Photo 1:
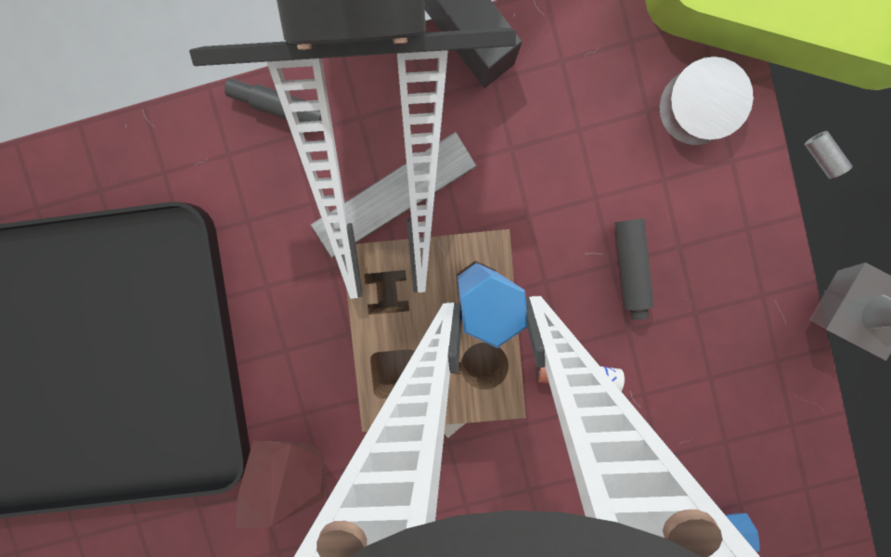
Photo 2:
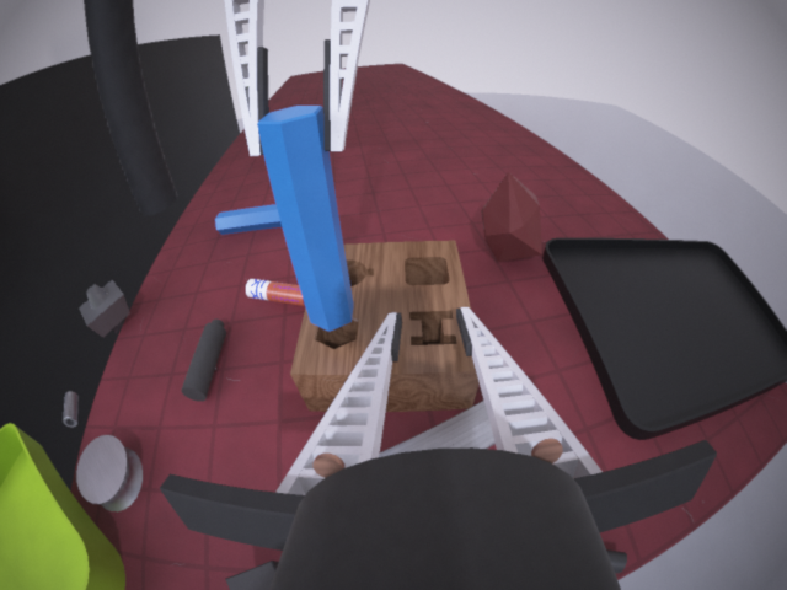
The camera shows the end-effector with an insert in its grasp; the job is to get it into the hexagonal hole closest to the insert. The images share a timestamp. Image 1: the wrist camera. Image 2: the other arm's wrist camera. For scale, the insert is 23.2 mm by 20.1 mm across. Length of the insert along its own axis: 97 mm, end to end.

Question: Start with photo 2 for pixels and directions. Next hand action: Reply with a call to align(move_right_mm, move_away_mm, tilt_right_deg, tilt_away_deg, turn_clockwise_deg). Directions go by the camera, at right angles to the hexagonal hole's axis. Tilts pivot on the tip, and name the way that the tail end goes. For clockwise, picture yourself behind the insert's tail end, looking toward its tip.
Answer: align(0.1, 0.2, 0, 0, 0)
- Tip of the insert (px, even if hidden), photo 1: (478, 285)
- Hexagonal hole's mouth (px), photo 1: (477, 284)
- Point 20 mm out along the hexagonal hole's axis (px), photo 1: (479, 287)
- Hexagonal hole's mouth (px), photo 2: (336, 329)
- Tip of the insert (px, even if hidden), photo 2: (332, 314)
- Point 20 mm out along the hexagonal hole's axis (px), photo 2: (329, 302)
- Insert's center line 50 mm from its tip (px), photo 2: (312, 227)
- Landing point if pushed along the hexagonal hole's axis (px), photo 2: (336, 330)
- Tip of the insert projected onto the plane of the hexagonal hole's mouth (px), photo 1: (477, 283)
